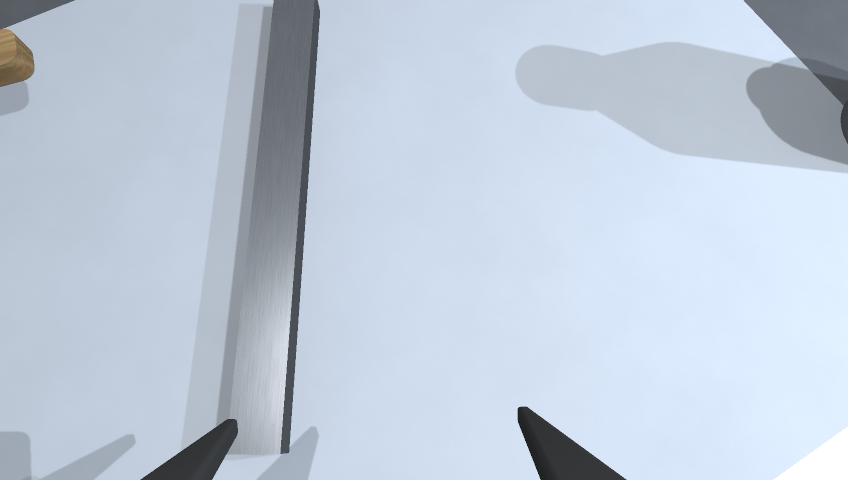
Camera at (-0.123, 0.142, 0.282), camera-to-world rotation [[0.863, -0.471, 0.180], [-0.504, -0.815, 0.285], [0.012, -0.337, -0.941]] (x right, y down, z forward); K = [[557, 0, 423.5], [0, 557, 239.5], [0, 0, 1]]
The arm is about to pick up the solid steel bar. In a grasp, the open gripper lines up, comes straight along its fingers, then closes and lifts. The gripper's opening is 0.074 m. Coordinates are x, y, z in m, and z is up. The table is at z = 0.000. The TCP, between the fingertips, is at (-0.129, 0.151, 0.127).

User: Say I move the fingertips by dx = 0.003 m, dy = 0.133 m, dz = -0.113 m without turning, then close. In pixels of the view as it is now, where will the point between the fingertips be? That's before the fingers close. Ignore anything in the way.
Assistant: (276, 194)

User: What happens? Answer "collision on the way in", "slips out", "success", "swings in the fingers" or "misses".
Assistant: success
